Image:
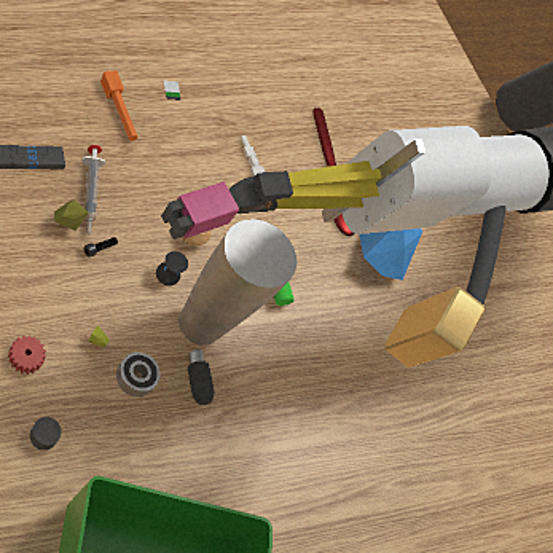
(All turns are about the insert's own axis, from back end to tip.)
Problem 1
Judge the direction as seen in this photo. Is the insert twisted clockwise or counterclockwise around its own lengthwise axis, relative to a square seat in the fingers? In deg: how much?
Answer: counterclockwise, 5 degrees
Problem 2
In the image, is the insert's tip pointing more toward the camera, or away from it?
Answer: toward
